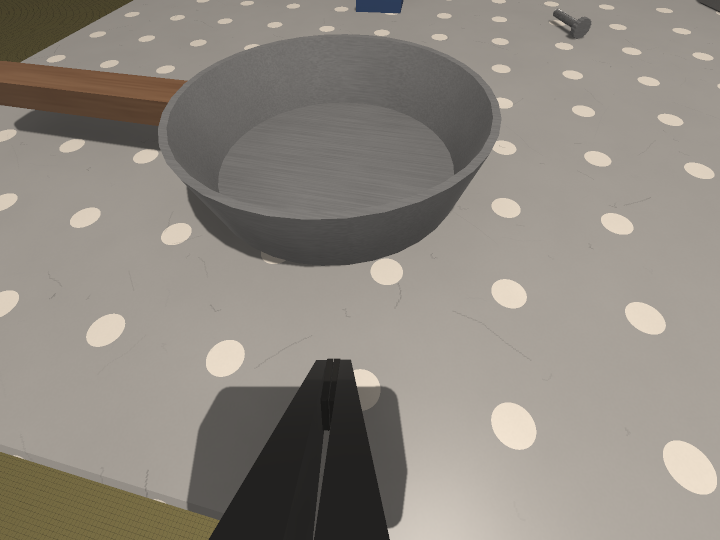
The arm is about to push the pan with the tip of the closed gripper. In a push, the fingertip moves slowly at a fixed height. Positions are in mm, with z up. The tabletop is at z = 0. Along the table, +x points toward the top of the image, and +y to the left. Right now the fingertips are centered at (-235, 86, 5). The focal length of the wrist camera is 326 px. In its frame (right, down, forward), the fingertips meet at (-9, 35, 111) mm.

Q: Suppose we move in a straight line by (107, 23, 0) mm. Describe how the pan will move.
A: It slides, and turns clockwise by about 10° (seen from above).

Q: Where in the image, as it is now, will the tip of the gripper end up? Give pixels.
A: (300, 171)

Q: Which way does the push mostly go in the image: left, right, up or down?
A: up

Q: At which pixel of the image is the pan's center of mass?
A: (316, 146)

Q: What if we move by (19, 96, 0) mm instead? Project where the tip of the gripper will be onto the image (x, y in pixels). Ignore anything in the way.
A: (84, 323)

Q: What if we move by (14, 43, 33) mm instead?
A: (177, 287)

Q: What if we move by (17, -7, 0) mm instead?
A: (354, 327)

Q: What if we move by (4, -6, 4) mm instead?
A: (351, 355)
